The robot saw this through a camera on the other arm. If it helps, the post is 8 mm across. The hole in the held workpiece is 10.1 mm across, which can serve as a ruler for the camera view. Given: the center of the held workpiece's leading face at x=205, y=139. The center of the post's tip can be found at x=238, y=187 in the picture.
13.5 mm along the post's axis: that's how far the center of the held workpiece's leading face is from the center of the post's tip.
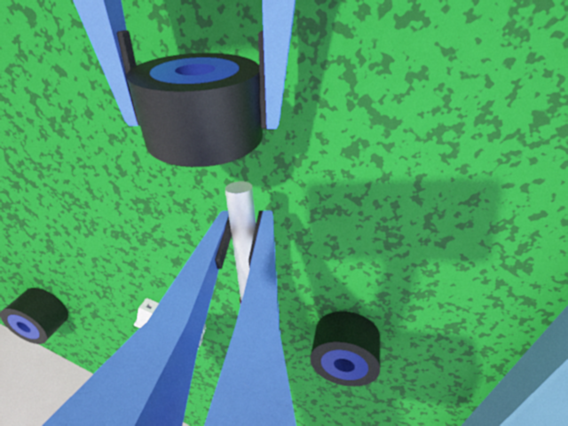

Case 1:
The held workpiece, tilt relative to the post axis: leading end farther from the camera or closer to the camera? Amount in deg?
8 degrees farther

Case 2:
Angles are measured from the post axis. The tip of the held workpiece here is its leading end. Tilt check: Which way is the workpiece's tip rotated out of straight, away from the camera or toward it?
The tip is rotated 8° away from the camera.

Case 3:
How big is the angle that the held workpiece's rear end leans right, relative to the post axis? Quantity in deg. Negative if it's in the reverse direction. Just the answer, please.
+1

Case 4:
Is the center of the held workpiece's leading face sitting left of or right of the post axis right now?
Left

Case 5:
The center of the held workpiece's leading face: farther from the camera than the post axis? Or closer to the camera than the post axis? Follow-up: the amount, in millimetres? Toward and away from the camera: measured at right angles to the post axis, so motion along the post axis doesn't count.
6 mm farther

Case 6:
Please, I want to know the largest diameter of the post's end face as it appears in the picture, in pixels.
27

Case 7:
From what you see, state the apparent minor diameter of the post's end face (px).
12

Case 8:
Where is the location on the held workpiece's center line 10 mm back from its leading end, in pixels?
x=200, y=105

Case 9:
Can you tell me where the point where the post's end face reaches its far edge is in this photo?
x=237, y=181

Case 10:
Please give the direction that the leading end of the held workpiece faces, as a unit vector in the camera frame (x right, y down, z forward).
[0.00, 0.78, 0.62]

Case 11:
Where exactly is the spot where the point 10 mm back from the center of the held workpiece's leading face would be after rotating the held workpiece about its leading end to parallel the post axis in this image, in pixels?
x=200, y=103
